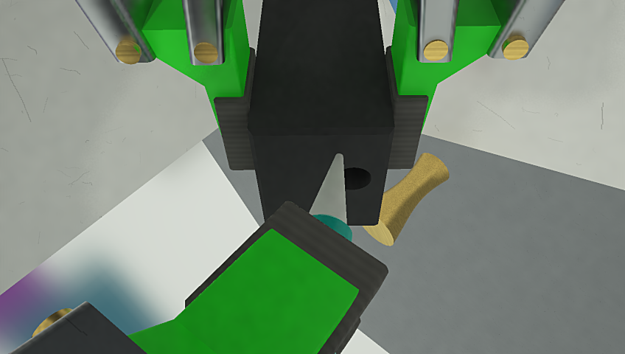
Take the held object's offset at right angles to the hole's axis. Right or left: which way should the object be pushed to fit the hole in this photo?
It should be pushed to the right.
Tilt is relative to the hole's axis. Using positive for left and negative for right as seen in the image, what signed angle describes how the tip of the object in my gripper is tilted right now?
-9°
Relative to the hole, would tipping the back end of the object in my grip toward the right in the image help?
Yes
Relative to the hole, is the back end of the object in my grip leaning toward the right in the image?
No
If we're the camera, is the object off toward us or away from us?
toward us
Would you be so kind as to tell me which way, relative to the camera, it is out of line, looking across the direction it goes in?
Toward the camera
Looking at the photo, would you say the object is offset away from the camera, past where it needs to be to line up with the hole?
No
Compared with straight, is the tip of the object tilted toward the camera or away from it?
The tip is tilted 6° away from the camera.
